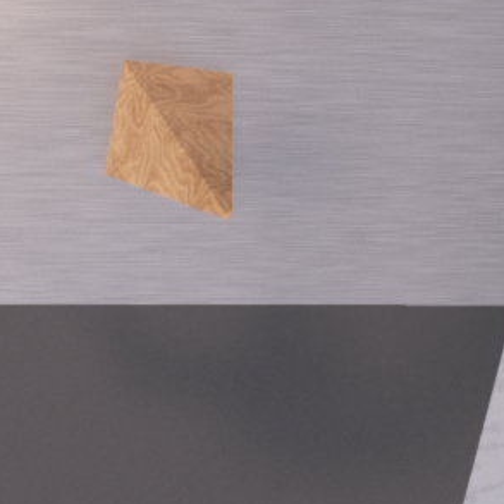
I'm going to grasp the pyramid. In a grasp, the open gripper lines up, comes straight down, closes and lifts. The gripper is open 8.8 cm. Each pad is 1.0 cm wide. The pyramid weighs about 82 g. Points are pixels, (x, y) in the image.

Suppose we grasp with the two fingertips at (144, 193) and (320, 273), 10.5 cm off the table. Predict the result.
A finger catches its edge, and pushes it aside.
